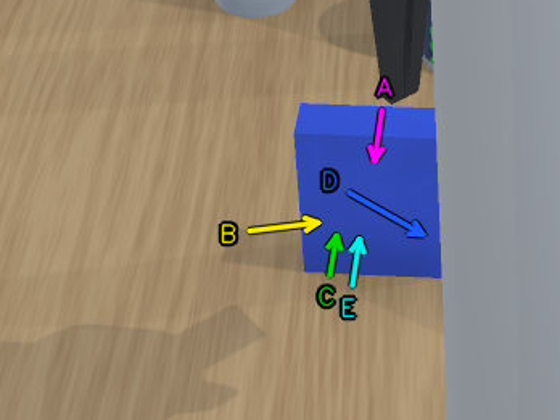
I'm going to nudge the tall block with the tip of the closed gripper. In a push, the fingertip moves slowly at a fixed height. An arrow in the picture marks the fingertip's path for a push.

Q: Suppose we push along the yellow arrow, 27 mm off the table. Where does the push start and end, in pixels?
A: From [249, 231] to [318, 222]

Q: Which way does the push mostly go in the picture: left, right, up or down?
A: right

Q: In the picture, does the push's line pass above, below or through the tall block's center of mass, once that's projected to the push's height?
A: Through it

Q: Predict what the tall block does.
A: It slides along with almost no turn.
